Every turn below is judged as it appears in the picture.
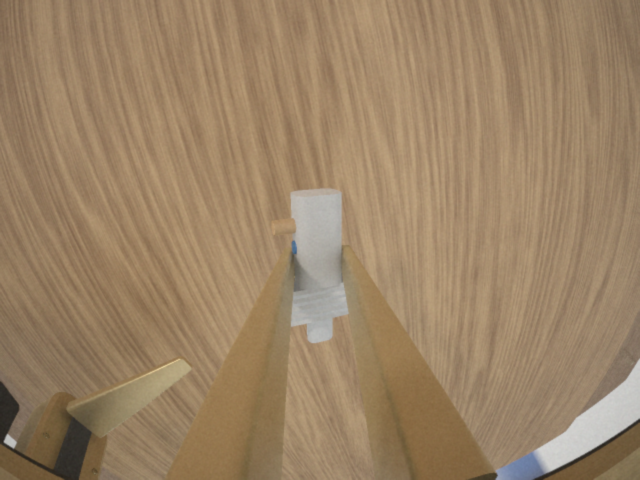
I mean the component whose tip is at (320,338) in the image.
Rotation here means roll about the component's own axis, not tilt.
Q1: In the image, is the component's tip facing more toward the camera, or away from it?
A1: away
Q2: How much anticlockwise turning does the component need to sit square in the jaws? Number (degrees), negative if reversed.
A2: -18.9
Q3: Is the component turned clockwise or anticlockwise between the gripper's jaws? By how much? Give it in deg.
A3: 18.9° anticlockwise
